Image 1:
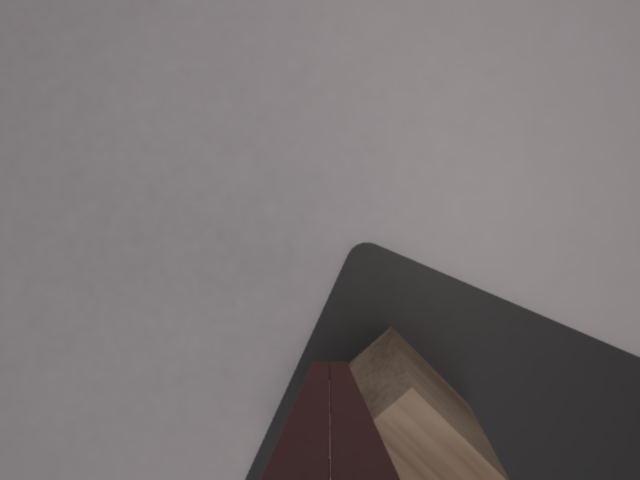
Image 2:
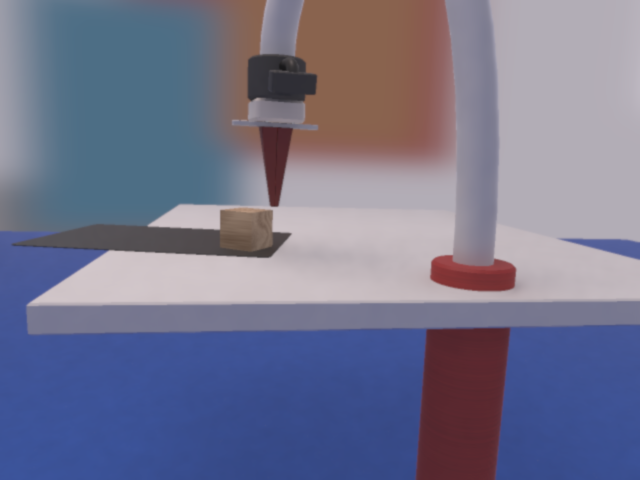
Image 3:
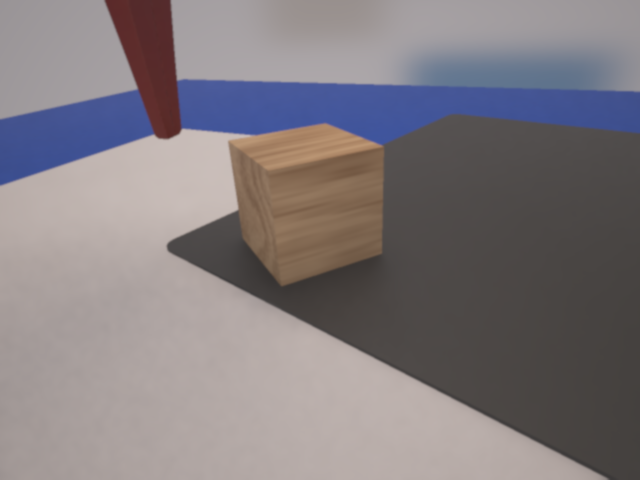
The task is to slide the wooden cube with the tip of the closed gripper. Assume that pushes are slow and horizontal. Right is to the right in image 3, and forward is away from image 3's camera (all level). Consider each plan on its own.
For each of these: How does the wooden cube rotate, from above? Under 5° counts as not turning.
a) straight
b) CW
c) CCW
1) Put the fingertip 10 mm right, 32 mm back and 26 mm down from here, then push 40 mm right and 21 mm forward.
c
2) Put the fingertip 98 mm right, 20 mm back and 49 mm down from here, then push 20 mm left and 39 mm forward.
c
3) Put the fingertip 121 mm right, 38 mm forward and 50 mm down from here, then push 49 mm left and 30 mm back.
b
